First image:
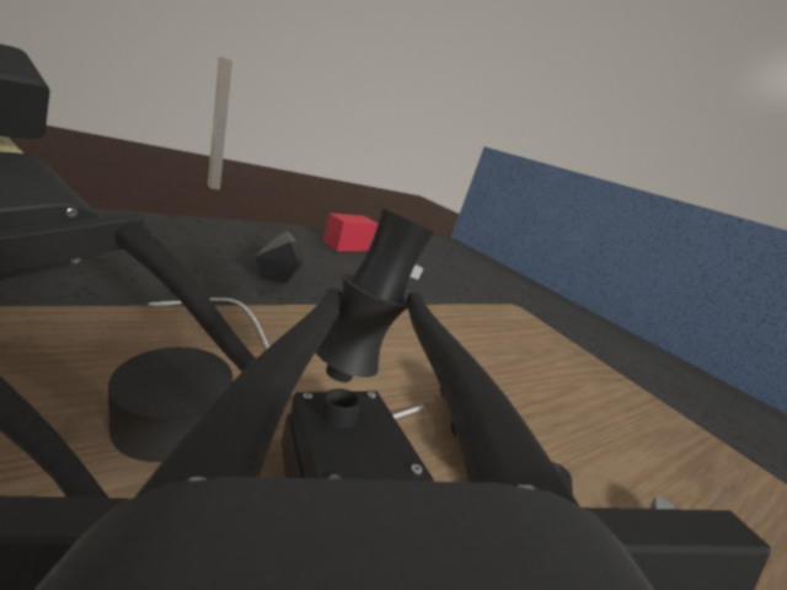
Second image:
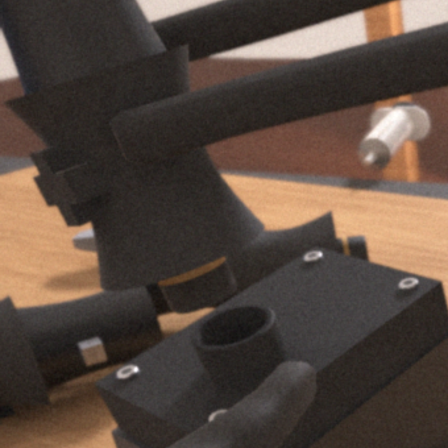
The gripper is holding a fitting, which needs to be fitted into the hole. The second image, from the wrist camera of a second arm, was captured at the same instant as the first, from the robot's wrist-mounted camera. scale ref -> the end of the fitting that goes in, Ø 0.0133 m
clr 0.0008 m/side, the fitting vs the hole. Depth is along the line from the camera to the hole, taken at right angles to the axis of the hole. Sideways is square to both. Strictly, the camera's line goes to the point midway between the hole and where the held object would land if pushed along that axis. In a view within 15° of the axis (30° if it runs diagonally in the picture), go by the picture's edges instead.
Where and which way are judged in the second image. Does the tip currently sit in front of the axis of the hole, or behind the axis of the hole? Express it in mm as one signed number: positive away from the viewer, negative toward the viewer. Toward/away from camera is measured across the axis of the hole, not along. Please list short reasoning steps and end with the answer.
The second image: tip at (205, 299), hole at (232, 325)
The first image: tip at (338, 374), hole at (342, 397)
Let g be the gap along the axis, d the offset away from the second image's camera, and s the offset to the right in the second image
s ≈ -2.8 mm
In the second image it looks 6.5 mm out along the axis: 0.89 g + 0.46 d = 6.5
In the first image it looks -4.1 mm across the axis (right is positive): 1.0 d - 0.07 s = -4.1
Solving: g = 9.5 mm, d = -4.3 mm
So: -4.3

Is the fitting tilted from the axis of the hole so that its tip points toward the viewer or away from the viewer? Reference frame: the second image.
toward

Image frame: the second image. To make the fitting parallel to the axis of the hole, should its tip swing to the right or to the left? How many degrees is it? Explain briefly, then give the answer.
Tip at (205, 299)
50 mm back along its center line: (81, 39)
If it were straight, that would be at (94, 40)
The difference has a component of 11.8 px to the left
At about 6.29 px/mm, that's 11.8 / 6.29 = 1.9 mm
Its rear end leans asin(1.9 / 50) = 2° that way, so its tip points to the right
So: left, 2°

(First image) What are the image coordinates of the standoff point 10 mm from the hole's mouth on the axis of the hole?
(346, 378)

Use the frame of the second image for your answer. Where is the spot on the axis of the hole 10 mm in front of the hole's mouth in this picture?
(215, 284)

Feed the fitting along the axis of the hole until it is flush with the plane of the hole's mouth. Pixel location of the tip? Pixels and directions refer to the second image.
(223, 339)

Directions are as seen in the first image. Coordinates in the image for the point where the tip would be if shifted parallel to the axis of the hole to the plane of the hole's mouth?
(334, 392)

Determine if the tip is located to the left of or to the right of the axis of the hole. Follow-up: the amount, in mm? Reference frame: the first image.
left, 4.0 mm

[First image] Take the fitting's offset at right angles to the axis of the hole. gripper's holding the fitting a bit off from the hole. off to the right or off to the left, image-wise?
to the left
